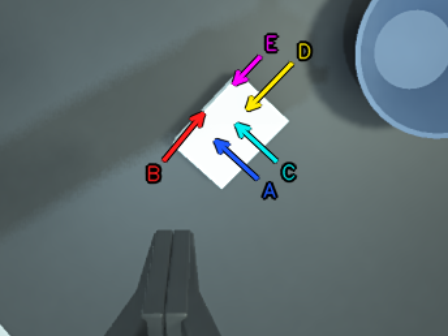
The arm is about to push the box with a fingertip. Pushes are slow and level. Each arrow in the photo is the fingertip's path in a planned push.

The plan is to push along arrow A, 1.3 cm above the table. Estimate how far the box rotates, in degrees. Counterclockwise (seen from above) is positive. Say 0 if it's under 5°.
-33
